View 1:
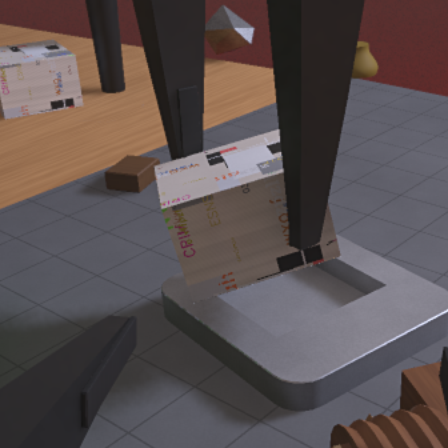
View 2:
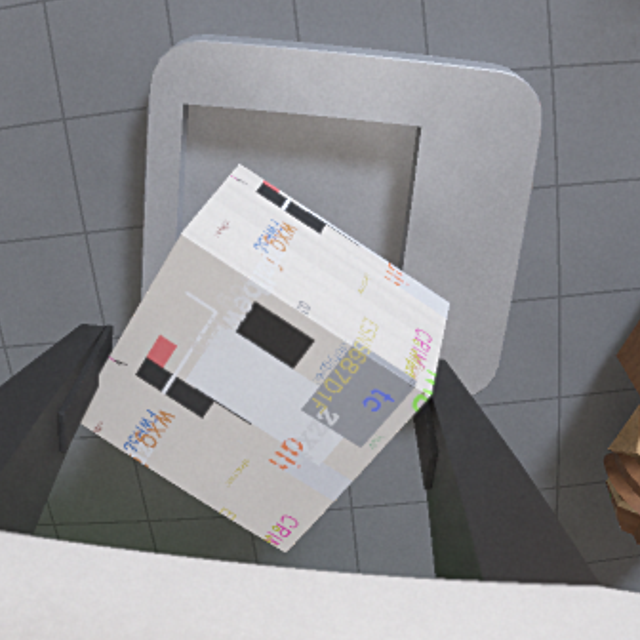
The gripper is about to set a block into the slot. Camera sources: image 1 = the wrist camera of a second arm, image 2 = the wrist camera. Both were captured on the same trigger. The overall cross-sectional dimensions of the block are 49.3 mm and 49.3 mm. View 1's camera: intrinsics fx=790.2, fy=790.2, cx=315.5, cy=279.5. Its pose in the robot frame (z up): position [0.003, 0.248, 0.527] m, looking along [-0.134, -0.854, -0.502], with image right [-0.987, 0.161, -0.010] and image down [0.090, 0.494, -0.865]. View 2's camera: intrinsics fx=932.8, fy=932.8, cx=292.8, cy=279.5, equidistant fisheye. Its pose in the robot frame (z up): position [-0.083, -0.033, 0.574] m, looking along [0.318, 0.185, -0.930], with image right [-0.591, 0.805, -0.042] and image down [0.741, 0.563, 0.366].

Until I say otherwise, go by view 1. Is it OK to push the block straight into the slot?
Not yet. Swing the block's tail end 12 degrees right and 4 degrees closer to the camera, pivoting on its leading end. Roll it 27 degrees counterclockwise, as seen from its tail end. Move the block 1.13 cm right and 0.88 cm farther from the camera. Then guide it straight in.
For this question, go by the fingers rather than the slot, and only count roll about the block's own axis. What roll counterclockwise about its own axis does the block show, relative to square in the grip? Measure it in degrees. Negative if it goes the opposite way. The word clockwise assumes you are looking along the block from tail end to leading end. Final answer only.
-26
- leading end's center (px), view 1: (255, 252)
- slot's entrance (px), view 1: (288, 282)
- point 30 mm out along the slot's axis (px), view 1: (286, 207)
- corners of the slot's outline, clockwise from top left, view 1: (192, 279), (298, 237), (387, 285), (277, 337)
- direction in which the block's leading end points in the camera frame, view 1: [0.23, 0.87, 0.43]
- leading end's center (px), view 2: (283, 320)
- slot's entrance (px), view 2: (291, 227)
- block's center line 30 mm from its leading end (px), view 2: (242, 401)
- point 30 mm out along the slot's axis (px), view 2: (284, 277)
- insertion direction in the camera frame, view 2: [0.04, -0.37, 0.93]
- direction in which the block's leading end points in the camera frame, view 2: [0.24, -0.45, 0.86]
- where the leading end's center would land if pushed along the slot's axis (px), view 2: (287, 288)
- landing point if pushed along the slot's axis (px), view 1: (258, 295)
